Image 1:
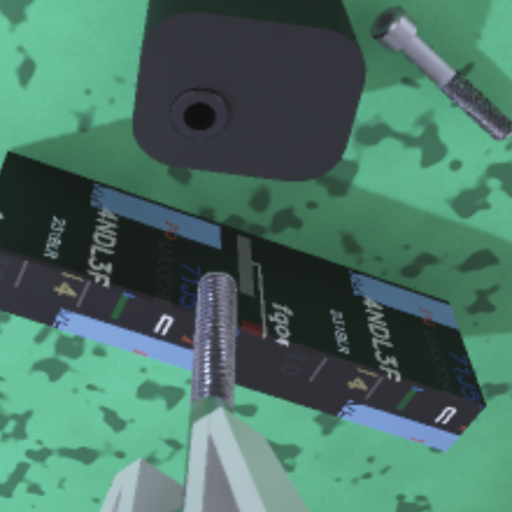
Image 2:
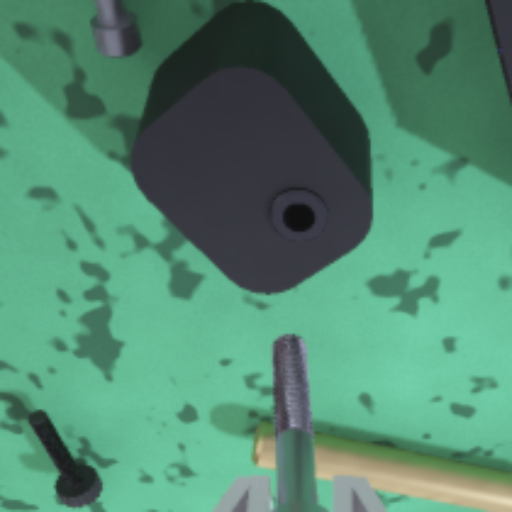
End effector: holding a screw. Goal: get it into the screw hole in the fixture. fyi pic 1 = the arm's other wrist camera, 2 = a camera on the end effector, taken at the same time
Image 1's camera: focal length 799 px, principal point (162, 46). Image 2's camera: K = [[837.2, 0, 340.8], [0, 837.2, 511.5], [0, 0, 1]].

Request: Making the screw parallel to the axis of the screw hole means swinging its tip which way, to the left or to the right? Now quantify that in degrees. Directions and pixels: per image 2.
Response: 4° right

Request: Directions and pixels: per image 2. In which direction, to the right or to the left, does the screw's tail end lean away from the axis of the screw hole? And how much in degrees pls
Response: 4° right

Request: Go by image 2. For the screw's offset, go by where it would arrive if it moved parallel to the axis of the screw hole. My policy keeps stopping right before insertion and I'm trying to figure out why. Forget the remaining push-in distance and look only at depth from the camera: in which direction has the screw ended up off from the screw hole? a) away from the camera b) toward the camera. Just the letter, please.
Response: b

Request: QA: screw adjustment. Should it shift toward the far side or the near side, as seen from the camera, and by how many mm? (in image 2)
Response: Far side, 3.5 mm
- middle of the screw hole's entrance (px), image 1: (199, 116)
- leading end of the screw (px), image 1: (217, 284)
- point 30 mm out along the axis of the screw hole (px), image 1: (198, 235)
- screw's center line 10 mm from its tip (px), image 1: (214, 348)
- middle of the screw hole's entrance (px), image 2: (298, 217)
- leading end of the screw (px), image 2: (289, 346)
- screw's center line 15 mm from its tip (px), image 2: (293, 424)
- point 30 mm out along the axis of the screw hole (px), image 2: (292, 335)
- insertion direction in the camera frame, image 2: [0.00, -0.79, 0.61]
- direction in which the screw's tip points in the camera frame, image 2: [-0.08, -0.79, 0.61]
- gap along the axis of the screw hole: 36.6 mm
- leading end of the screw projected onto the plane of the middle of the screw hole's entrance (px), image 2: (297, 199)
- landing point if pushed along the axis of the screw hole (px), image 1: (214, 129)

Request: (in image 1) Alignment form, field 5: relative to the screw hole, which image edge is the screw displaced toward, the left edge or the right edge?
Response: Right edge

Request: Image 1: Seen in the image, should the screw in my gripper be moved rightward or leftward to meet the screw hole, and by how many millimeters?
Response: Leftward, 2.5 mm
